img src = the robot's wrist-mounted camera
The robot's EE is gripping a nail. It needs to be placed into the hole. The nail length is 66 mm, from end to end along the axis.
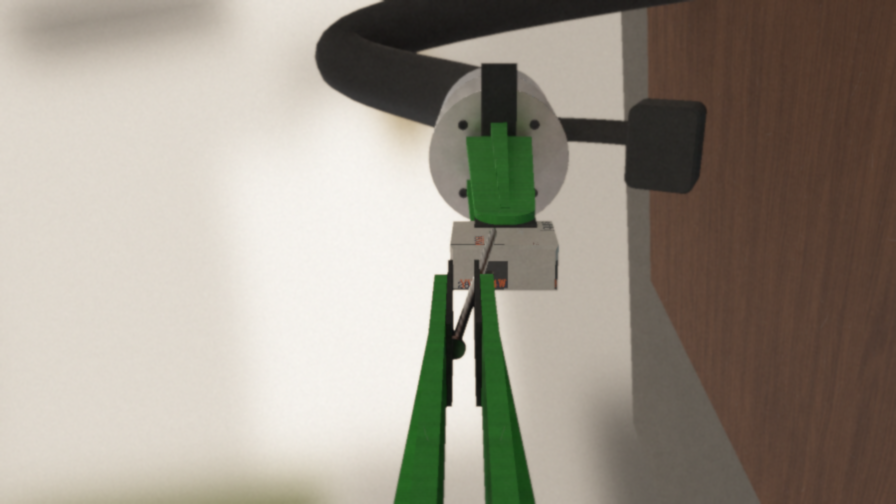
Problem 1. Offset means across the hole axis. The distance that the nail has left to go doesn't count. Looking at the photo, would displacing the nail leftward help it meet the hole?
Yes

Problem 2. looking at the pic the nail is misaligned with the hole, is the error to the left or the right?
to the right

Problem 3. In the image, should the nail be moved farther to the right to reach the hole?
No

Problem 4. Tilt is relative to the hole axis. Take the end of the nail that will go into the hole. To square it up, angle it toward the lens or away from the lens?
Away from the lens

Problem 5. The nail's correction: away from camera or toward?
Away from the camera.

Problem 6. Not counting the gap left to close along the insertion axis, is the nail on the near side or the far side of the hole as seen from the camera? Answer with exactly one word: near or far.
near

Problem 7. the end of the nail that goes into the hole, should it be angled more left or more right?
left
